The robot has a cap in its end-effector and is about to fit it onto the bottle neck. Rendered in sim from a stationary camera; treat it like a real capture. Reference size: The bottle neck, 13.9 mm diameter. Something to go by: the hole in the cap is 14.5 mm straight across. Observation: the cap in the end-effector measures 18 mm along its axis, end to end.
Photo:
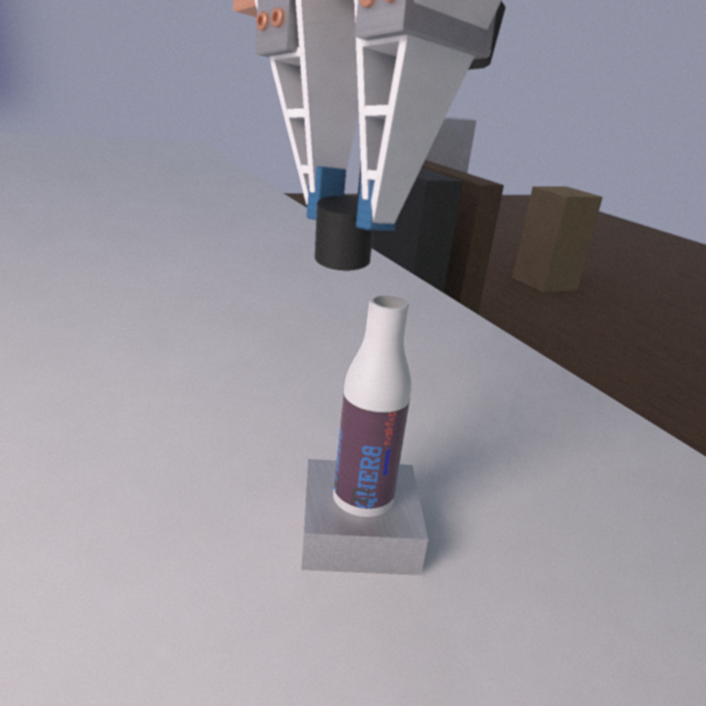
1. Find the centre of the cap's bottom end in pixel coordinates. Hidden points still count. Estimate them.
[342, 259]

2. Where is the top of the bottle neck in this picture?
[389, 301]

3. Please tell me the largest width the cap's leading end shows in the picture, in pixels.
56 px

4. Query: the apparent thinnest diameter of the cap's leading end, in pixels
22 px

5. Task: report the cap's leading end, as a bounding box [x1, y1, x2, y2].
[314, 248, 370, 271]

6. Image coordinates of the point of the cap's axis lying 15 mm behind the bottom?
[345, 213]

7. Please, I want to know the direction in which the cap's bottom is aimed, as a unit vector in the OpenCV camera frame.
[-0.08, 0.85, 0.53]

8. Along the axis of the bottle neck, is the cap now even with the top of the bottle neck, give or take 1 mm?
No

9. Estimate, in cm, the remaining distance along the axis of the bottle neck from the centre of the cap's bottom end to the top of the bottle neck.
1.8 cm

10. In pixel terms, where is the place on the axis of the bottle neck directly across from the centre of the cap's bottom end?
[395, 251]

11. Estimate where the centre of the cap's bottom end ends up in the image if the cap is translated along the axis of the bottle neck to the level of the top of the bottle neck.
[337, 312]

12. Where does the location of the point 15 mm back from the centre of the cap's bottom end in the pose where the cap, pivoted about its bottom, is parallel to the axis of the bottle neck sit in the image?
[346, 211]

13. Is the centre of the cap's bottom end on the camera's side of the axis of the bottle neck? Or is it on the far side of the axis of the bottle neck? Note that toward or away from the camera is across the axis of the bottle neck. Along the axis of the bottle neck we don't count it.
Camera's side

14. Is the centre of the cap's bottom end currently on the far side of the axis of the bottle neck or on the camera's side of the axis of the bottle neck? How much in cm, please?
Camera's side, 1.6 cm

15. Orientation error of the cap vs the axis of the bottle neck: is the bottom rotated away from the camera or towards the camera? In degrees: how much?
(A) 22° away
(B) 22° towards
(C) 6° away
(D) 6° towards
C

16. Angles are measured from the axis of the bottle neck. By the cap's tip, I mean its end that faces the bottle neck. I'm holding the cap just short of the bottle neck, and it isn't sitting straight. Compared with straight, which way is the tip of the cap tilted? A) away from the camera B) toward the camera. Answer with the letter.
A
